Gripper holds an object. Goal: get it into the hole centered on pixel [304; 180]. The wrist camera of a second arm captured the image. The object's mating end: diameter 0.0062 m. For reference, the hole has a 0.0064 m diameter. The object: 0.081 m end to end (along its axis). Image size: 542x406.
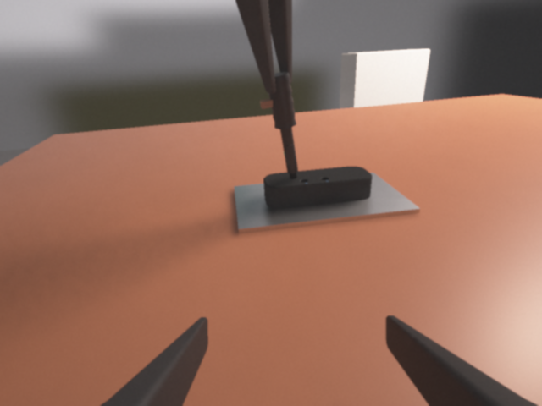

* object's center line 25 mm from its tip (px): (289, 149)
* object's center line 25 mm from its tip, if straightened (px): (293, 147)

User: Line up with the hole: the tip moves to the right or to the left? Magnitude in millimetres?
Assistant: 8.7 mm right
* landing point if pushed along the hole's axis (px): (293, 178)
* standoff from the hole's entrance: 1.0 mm
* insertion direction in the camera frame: [0.05, 0.90, 0.43]

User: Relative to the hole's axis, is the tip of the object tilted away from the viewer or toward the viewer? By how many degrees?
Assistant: 5° away
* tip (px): (293, 177)
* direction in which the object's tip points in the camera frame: [0.18, 0.85, 0.49]

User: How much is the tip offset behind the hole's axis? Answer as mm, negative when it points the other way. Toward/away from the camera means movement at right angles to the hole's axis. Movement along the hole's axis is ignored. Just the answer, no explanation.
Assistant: 5.0
